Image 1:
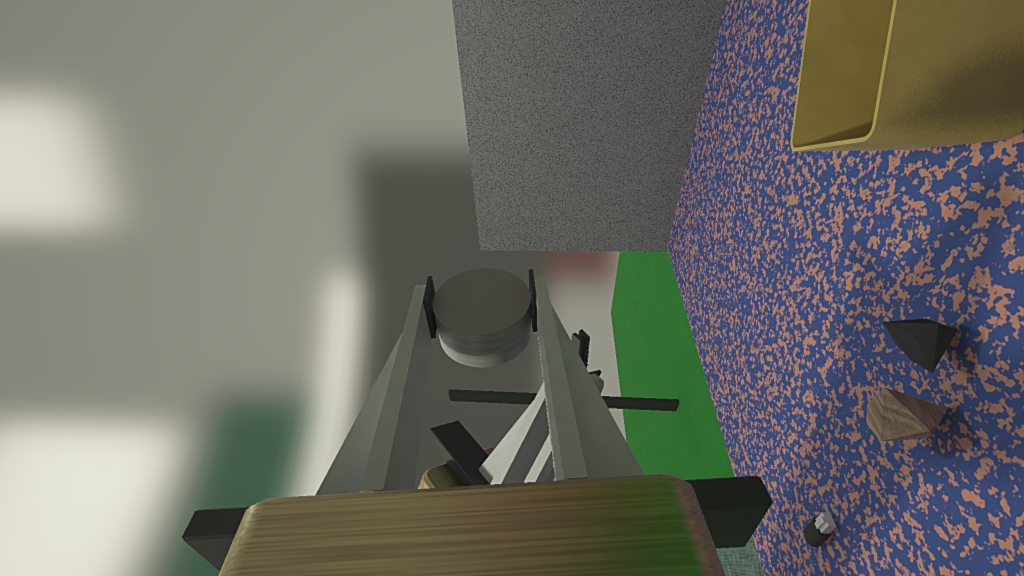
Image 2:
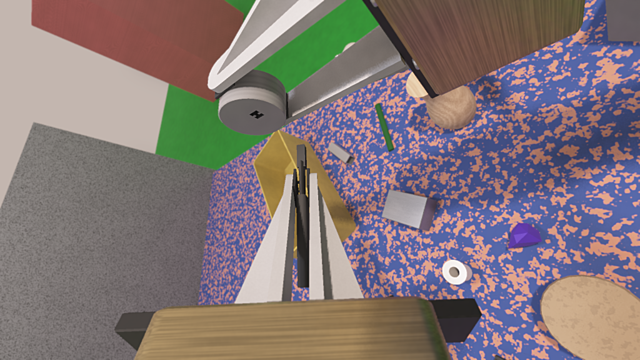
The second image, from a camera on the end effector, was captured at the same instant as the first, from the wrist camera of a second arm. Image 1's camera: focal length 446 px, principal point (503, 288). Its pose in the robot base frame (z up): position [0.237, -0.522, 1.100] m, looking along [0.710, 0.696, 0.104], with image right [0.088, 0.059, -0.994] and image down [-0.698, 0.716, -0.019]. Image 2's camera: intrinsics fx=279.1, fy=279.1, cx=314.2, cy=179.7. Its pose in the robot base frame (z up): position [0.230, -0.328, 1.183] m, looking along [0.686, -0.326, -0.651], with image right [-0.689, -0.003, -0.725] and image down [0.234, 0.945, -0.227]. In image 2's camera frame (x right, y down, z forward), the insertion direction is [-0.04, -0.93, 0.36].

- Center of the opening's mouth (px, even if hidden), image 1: (483, 340)
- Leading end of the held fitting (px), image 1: (581, 335)
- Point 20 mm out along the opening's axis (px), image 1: (487, 376)
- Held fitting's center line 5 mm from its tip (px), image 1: (580, 344)
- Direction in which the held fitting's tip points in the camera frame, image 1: [-0.04, -0.77, -0.64]
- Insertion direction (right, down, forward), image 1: [-0.06, -0.75, -0.65]
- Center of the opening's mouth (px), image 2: (256, 114)
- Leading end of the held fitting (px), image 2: (301, 146)
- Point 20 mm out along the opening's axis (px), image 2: (255, 151)
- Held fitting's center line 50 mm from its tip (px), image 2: (303, 232)
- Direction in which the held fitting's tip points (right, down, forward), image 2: [-0.04, -0.92, 0.39]
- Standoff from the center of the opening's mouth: 2.9 mm
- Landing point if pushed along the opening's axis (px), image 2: (301, 141)
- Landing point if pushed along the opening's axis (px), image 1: (581, 329)
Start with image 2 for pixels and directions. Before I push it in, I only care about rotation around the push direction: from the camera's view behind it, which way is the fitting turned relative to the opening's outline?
Clockwise
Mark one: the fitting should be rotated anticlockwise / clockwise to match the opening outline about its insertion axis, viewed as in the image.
anticlockwise
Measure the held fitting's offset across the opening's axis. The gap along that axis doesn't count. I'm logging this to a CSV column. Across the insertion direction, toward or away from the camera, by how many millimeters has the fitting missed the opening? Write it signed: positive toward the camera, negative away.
-25.8
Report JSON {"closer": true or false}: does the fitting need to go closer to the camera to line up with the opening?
{"closer": true}
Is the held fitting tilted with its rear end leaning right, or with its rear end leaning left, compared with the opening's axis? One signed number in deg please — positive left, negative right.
0.3
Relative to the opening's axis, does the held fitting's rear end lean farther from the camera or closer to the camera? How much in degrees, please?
Closer, 1.7 degrees
